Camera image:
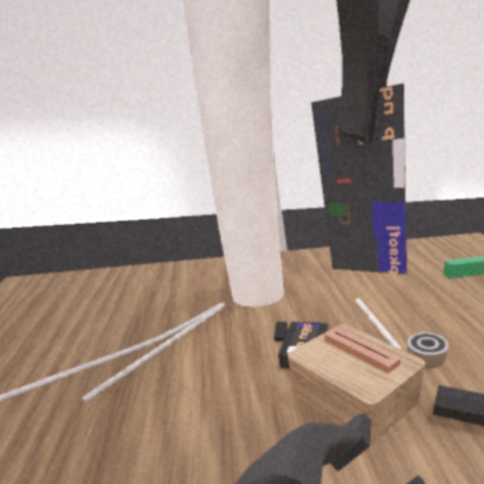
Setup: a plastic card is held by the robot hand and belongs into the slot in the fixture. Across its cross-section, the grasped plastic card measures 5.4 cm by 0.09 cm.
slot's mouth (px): [360, 344]
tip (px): [367, 271]
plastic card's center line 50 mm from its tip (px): [360, 178]
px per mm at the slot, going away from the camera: 0.7
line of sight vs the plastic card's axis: 76°
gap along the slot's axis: 66.7 mm
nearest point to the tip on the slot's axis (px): [360, 260]
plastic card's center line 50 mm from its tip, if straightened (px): [368, 179]
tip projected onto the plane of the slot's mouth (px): [366, 359]
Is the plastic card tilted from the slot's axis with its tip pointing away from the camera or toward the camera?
toward
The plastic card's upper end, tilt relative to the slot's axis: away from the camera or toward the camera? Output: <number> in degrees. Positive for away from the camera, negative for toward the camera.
7
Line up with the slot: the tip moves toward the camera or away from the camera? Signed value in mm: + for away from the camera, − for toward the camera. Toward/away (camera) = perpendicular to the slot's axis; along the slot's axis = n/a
19.8
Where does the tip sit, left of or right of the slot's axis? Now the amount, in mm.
right, 4.4 mm
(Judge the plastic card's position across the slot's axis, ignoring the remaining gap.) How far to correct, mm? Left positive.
4.4 mm
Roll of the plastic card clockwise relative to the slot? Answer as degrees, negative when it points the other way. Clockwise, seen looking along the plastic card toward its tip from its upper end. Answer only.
-10
